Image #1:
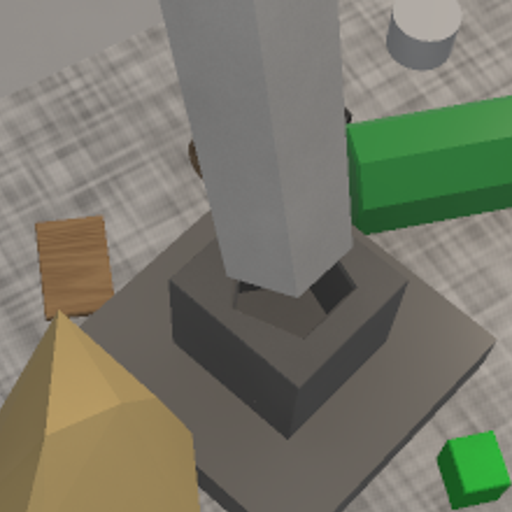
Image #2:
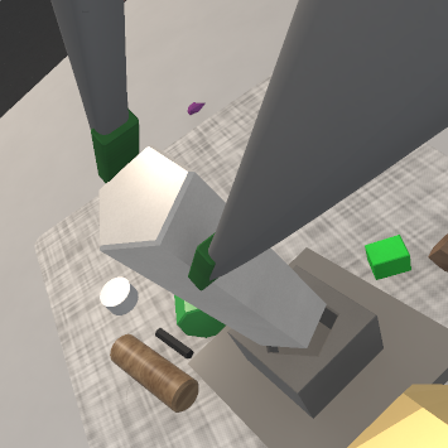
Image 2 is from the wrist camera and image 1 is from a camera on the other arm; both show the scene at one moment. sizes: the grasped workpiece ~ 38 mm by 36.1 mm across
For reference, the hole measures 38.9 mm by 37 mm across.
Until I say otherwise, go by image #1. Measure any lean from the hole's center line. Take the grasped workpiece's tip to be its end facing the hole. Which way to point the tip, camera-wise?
Away from the camera.

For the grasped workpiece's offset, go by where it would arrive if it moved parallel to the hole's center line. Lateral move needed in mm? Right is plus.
2 mm

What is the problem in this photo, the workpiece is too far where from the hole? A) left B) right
A

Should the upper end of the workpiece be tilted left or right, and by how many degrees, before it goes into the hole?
Right, 12 degrees

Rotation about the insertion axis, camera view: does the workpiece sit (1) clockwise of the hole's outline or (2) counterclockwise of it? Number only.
1

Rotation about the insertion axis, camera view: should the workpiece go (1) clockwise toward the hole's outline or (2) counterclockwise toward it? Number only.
2

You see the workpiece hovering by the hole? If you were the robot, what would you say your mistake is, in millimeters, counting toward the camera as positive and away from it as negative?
-2 mm

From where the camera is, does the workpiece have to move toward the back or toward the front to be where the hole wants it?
front
